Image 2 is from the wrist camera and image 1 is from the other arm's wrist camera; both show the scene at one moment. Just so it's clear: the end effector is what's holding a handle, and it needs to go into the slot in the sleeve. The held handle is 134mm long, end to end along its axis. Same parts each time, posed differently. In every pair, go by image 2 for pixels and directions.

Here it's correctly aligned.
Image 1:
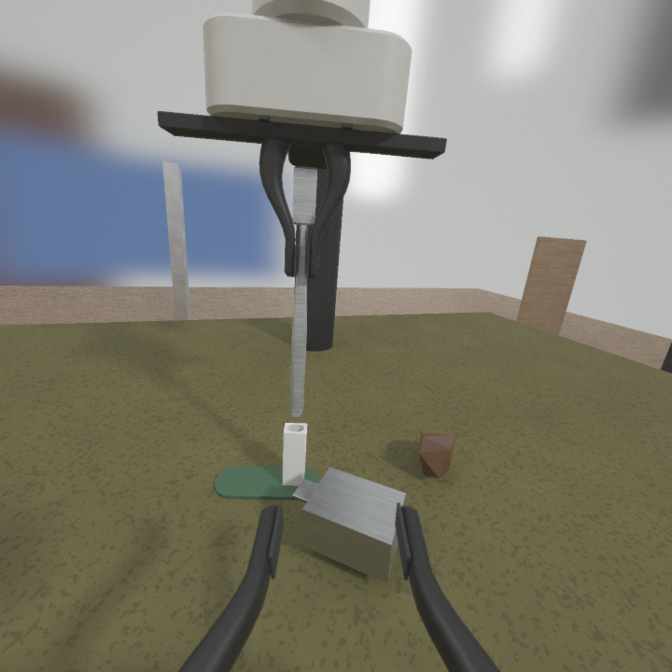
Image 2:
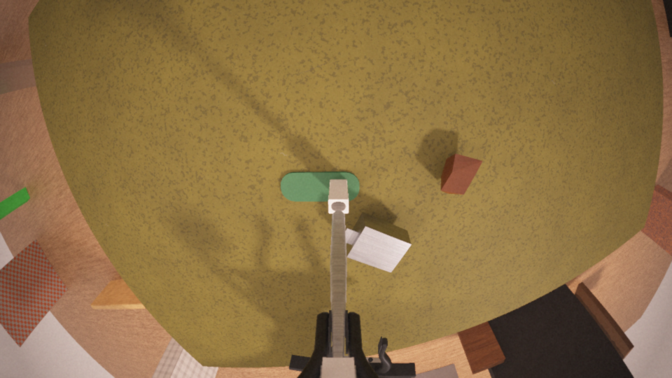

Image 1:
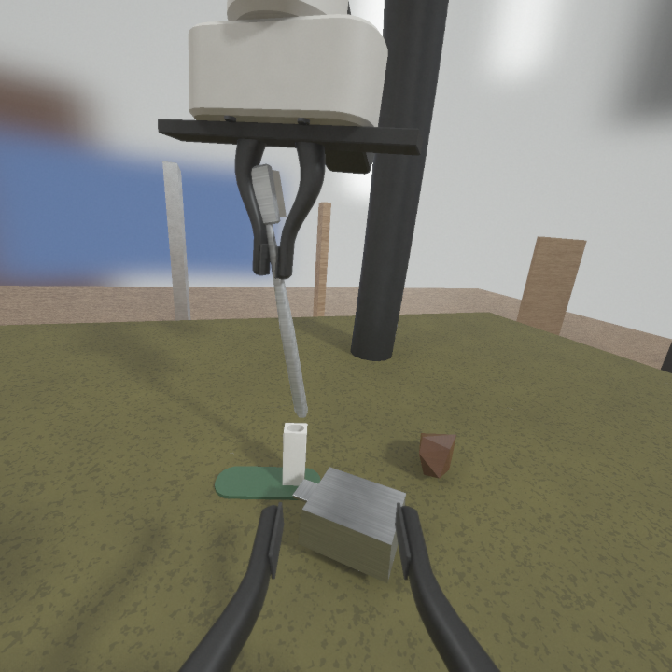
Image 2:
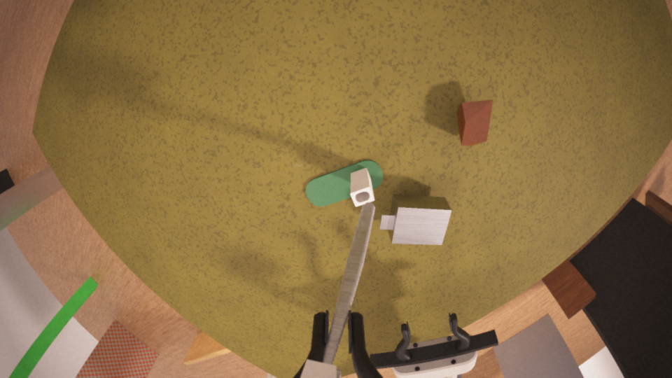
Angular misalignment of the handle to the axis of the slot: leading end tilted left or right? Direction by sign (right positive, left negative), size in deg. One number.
11
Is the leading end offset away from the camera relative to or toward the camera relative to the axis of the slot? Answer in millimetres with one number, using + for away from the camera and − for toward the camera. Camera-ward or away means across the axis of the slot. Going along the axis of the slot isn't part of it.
1.0
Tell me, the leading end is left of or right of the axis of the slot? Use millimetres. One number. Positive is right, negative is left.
4.0
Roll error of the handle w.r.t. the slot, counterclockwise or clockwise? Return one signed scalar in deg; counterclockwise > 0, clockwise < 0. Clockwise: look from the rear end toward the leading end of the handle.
-22
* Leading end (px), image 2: (369, 204)
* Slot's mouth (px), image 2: (362, 197)
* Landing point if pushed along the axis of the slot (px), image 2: (368, 197)
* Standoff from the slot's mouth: 9.5 mm

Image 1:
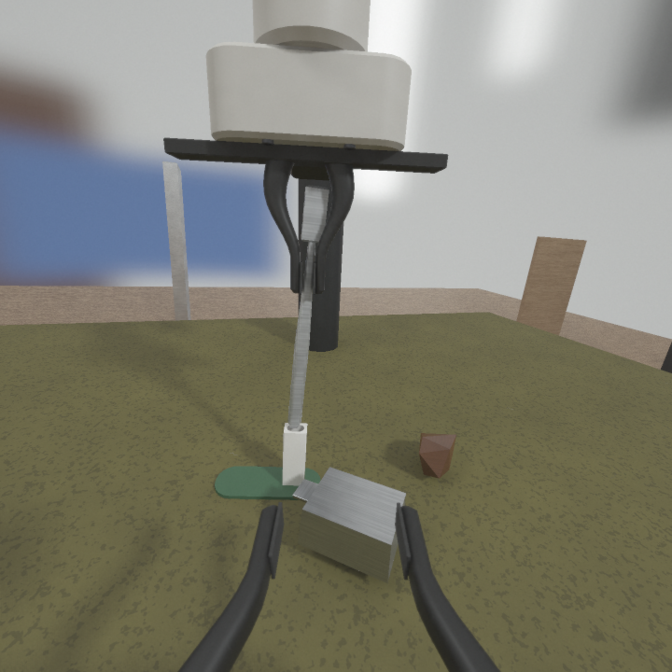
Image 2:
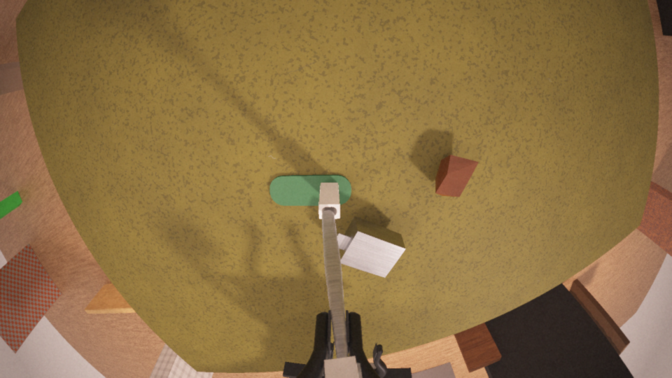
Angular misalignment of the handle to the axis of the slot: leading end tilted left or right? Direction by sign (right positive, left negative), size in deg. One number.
-3
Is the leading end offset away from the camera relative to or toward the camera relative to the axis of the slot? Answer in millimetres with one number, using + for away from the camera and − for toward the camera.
0.0
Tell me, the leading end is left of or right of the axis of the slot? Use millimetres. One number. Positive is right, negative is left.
-1.1
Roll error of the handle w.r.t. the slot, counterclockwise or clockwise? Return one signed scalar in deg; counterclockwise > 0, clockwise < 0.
8
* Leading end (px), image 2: (327, 212)
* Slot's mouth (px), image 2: (329, 211)
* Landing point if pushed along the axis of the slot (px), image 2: (327, 211)
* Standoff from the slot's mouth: 0.7 mm

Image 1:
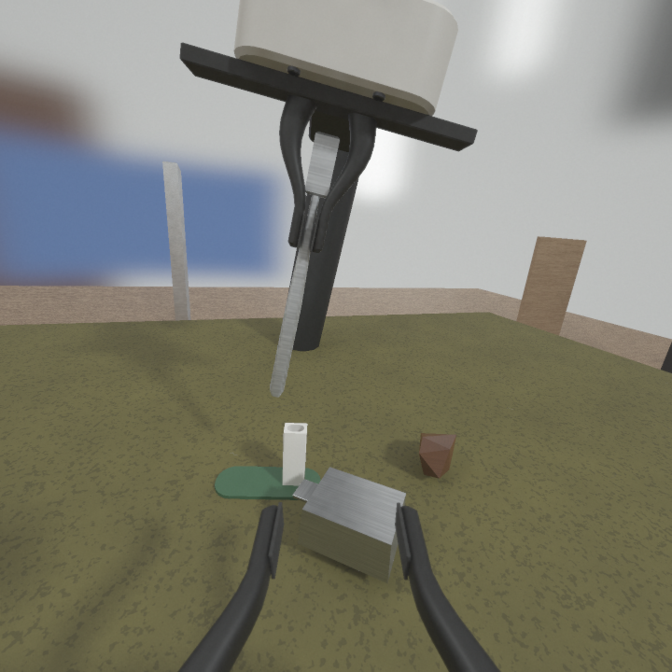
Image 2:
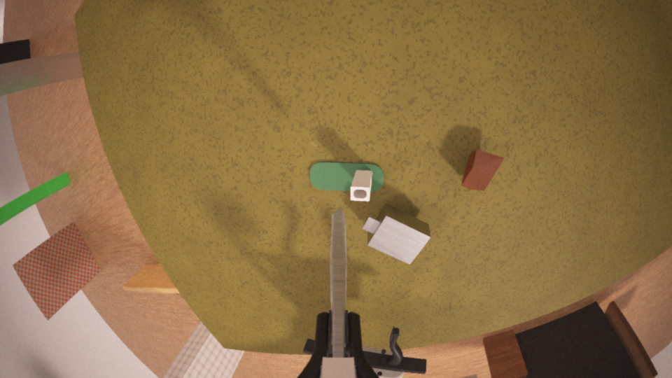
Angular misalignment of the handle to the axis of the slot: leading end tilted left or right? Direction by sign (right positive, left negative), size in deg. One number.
-9
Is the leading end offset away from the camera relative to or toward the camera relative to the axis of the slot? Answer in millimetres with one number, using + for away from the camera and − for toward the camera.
6.4
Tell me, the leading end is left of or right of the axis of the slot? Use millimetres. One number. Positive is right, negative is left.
-10.8
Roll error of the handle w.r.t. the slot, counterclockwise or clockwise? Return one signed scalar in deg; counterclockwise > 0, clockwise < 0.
-1
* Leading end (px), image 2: (338, 212)
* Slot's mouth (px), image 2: (360, 194)
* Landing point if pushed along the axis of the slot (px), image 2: (343, 197)
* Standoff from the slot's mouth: 23.5 mm

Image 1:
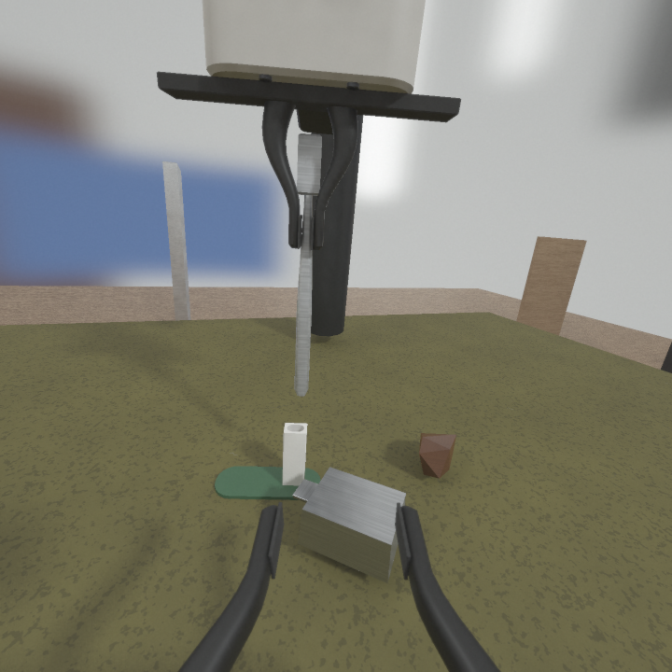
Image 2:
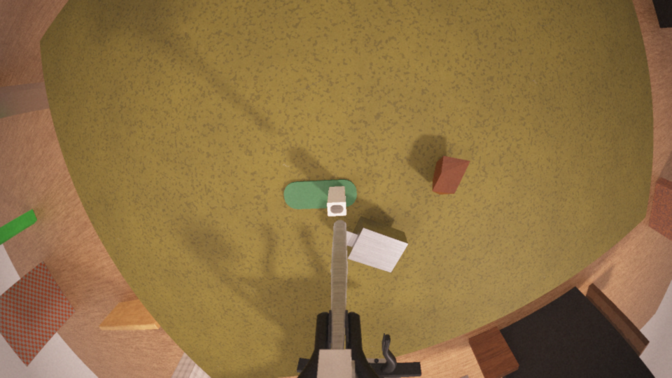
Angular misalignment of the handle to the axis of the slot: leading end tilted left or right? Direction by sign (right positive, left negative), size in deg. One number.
0
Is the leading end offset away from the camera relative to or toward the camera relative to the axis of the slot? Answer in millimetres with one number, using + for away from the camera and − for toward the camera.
-0.2
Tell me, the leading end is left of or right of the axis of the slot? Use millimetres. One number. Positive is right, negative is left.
2.4
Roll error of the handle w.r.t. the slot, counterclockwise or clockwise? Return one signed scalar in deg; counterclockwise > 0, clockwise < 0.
0
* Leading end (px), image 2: (340, 222)
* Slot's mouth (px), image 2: (336, 209)
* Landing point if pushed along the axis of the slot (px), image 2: (339, 208)
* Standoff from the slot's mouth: 22.5 mm
